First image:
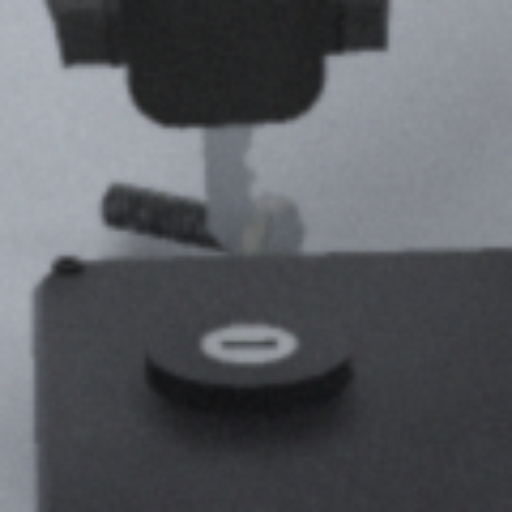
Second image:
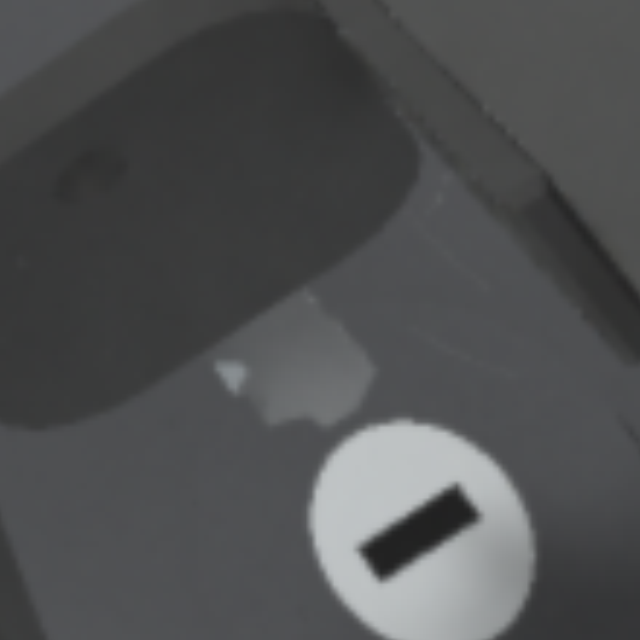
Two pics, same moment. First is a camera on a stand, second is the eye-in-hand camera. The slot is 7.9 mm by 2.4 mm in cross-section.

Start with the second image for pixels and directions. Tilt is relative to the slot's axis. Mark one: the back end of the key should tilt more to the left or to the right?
left
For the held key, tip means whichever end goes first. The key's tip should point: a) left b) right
b
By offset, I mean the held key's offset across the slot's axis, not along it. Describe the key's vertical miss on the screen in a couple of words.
Too far up
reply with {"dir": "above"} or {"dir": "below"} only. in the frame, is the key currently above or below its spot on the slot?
{"dir": "above"}
